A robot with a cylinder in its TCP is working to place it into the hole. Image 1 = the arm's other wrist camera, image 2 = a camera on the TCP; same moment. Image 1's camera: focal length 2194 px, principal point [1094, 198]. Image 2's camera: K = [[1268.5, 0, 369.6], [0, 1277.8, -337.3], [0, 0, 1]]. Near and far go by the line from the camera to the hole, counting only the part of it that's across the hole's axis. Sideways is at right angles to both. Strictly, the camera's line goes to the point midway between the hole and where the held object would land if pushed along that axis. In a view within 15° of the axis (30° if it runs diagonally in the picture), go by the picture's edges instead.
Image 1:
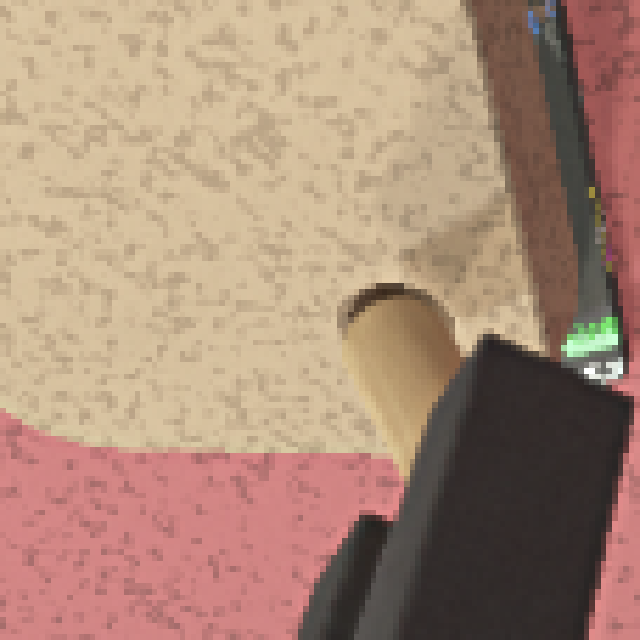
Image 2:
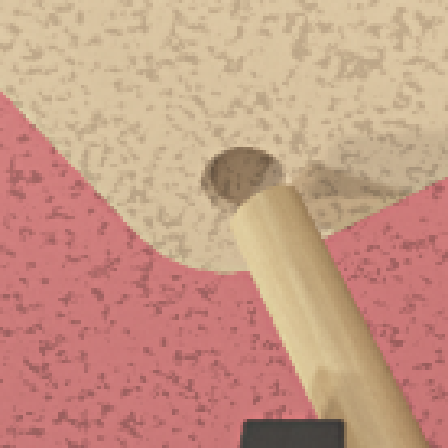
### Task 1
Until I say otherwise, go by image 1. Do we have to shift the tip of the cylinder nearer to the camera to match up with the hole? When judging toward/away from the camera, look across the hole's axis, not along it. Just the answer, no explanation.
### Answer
no
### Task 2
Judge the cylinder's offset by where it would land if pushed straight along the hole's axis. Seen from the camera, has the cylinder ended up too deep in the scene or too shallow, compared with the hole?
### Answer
Too shallow
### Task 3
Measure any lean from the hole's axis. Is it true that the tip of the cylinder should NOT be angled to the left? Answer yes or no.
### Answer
yes
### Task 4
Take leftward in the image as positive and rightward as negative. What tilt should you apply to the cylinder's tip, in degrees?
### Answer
-20°
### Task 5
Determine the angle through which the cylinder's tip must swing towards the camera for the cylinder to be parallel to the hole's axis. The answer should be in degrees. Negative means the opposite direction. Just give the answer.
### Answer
29
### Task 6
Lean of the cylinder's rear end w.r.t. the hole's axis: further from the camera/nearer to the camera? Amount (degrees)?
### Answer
nearer, 29°
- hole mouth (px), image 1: [400, 328]
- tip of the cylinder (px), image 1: [395, 345]
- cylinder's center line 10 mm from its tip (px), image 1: [424, 396]
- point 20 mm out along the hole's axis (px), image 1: [332, 508]
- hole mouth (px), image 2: [246, 183]
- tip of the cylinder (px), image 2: [264, 209]
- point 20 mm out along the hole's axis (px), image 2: [222, 330]
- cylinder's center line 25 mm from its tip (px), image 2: [369, 423]
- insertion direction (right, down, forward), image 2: [0.03, -0.37, 0.93]
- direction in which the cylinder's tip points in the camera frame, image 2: [-0.48, -0.56, 0.68]
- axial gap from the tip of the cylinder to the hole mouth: 4.3 mm
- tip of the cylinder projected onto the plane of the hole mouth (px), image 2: [268, 181]
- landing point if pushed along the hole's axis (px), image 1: [408, 309]
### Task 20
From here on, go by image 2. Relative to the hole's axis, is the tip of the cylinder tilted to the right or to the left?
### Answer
left
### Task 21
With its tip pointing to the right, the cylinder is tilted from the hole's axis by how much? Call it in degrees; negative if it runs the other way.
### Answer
-33
